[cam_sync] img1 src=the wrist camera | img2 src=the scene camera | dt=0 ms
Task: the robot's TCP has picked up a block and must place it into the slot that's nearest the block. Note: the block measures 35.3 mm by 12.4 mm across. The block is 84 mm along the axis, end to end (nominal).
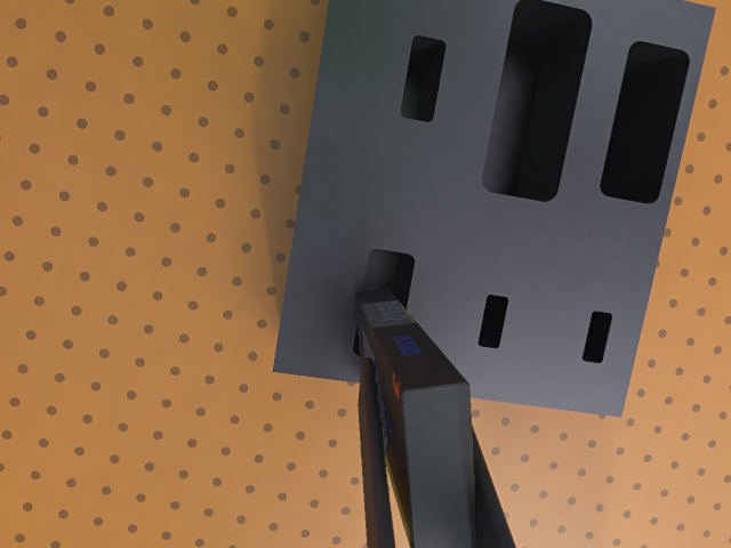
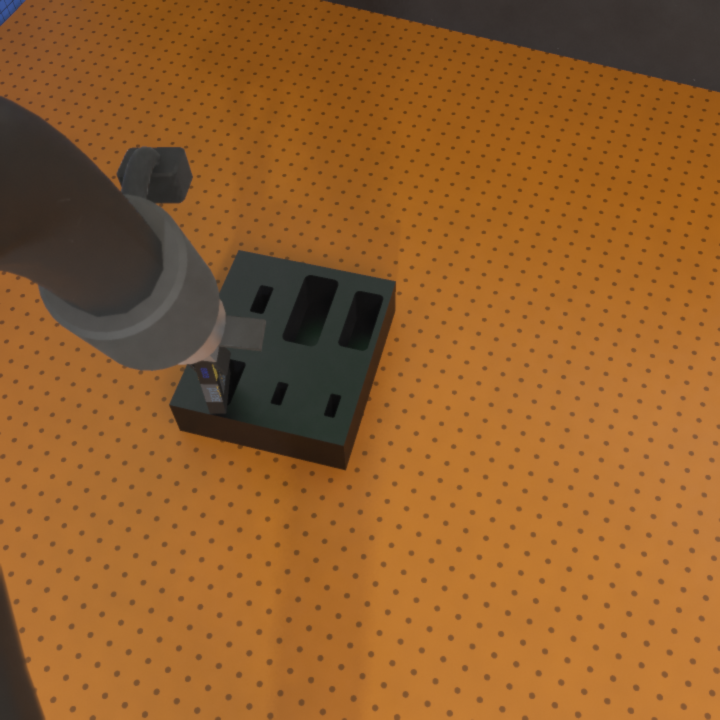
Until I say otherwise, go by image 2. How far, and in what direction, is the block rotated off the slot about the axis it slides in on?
14 degrees counterclockwise
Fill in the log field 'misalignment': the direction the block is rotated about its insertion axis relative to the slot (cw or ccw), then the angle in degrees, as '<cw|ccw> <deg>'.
ccw 14
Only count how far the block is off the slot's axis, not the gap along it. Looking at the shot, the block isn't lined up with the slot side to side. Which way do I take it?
Right
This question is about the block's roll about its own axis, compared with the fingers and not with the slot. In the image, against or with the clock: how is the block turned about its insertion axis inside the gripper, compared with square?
against the clock
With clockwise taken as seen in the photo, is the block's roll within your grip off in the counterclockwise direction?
Yes
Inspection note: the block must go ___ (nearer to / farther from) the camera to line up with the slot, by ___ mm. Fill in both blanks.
Farther from, 9.0 mm
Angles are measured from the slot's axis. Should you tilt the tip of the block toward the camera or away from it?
toward
